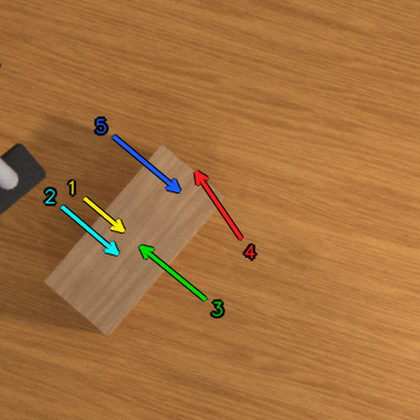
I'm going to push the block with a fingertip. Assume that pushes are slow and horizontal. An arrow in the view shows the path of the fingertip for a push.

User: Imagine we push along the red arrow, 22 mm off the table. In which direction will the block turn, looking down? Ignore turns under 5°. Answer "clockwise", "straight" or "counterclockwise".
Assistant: counterclockwise
